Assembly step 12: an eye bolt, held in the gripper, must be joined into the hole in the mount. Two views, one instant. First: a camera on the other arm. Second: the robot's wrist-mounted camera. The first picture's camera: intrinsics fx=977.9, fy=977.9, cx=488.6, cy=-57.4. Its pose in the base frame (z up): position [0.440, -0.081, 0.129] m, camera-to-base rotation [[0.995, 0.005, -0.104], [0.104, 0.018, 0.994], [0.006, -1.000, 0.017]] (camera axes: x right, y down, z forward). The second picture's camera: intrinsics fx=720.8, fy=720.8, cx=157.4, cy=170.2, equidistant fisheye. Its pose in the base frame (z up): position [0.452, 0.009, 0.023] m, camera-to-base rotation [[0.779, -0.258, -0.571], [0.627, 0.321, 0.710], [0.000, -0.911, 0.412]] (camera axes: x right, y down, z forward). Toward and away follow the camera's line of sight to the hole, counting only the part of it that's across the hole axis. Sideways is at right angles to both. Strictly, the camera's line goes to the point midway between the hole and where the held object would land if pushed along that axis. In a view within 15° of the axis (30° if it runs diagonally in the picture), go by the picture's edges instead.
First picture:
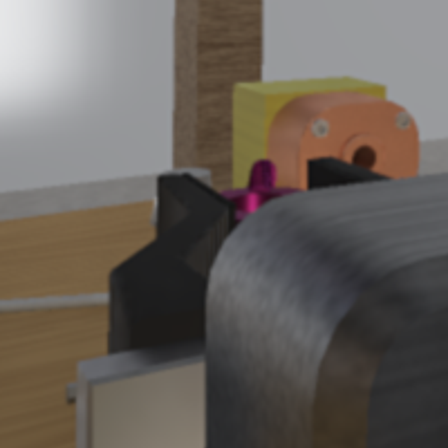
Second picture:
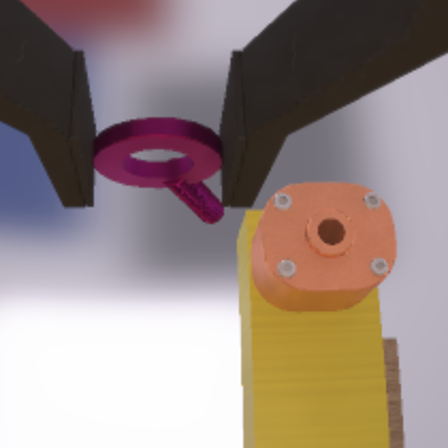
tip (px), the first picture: (263, 171)
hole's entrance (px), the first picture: (364, 158)
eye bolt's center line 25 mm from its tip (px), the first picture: (259, 200)
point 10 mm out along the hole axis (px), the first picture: (382, 165)
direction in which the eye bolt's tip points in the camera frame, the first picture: [-0.19, -0.01, 0.98]
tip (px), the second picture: (212, 211)
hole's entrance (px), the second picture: (331, 231)
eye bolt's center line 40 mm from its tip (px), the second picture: (142, 140)
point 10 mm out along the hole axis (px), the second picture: (341, 216)
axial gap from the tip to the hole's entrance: 8.9 mm
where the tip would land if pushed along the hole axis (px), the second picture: (209, 225)
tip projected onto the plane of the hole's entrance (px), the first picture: (250, 164)
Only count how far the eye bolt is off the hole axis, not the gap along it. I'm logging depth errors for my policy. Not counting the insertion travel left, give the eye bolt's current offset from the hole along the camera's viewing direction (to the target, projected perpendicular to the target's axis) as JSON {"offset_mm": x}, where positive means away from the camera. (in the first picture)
{"offset_mm": -26.7}
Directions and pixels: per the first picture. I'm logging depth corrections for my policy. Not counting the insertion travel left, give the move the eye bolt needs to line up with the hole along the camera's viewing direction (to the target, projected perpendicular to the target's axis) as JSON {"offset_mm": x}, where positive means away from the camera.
{"offset_mm": 26.7}
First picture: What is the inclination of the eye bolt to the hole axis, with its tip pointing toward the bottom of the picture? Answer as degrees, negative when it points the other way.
-11
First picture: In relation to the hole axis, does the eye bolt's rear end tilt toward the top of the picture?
no
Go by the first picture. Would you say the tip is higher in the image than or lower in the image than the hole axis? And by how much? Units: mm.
lower, 12.1 mm
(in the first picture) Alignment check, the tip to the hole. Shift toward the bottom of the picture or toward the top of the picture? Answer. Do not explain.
up
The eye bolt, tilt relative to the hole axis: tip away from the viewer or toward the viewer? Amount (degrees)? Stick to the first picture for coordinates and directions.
away, 19°
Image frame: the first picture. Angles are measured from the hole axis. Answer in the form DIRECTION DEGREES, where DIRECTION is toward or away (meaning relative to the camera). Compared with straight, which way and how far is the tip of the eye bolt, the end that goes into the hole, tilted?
away 19
